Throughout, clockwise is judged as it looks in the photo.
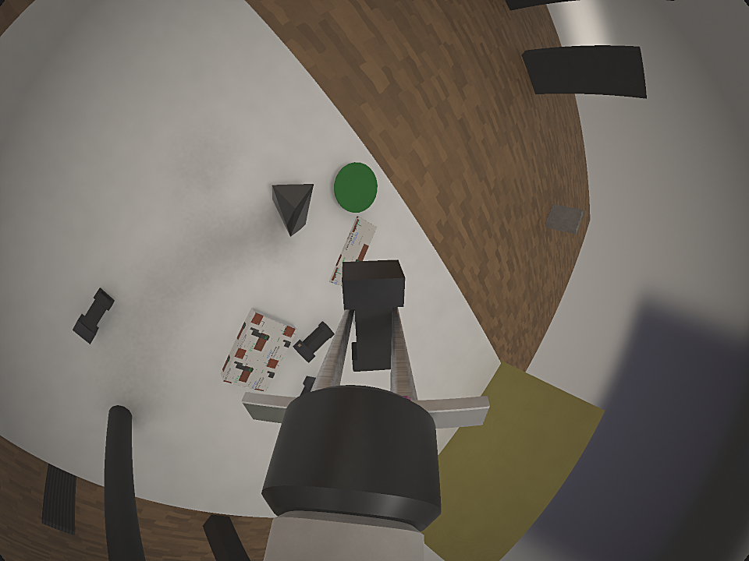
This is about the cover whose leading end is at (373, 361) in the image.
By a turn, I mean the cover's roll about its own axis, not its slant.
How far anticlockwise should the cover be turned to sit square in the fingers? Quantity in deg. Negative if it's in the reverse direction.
-8
